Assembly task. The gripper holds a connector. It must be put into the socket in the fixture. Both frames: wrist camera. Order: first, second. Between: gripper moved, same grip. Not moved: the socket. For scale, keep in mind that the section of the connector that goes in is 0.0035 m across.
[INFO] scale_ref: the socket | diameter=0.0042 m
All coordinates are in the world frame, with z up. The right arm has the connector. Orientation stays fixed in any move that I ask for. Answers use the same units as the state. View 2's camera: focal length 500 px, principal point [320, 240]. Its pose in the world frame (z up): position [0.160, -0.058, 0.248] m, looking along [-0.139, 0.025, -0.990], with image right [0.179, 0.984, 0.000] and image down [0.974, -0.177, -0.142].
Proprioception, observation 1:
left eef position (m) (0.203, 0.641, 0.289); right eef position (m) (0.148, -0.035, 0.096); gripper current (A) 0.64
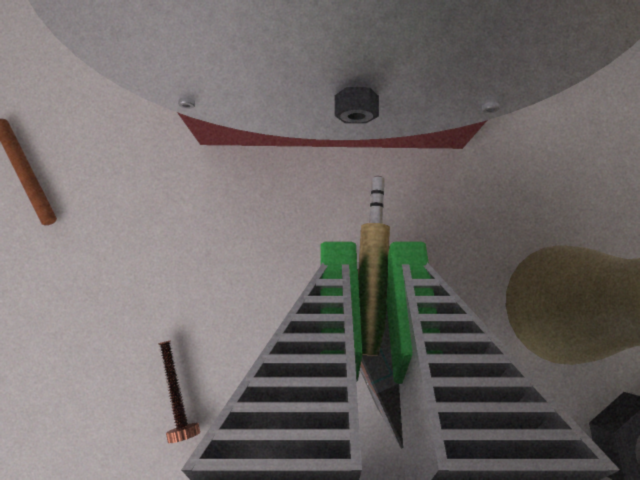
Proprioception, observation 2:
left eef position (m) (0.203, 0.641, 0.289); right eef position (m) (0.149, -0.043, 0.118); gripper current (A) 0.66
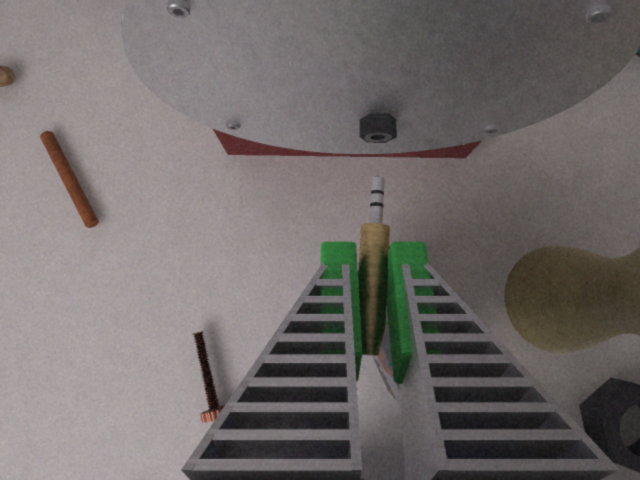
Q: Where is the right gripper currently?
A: (0.149, -0.043, 0.118)

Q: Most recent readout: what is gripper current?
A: 0.66 A

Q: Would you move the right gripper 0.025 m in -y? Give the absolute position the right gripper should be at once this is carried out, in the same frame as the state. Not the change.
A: (0.149, -0.068, 0.118)
